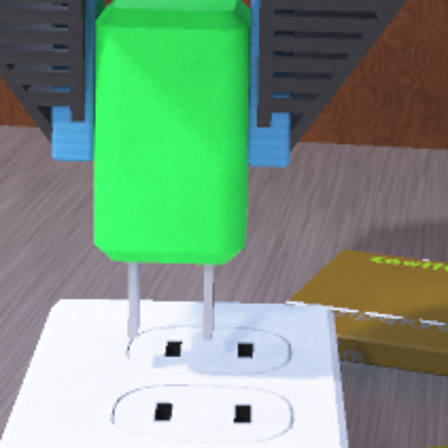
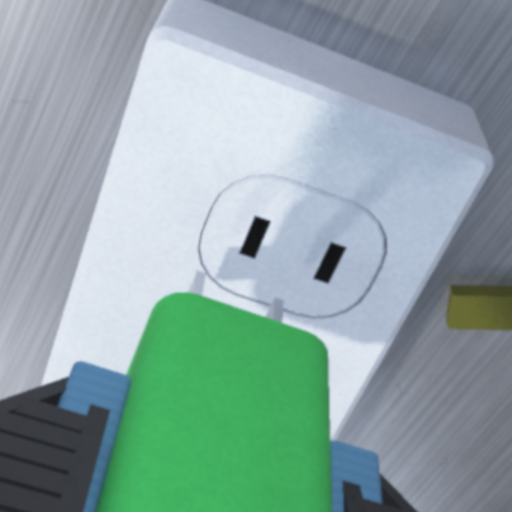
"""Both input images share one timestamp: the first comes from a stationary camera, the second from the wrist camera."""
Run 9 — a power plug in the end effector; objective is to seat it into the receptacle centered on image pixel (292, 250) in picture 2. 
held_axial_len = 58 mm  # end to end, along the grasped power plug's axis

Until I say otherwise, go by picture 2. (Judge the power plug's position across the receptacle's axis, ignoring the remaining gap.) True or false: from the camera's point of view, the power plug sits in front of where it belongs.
False
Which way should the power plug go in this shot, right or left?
It should go right.
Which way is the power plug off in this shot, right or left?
It's off to the left.
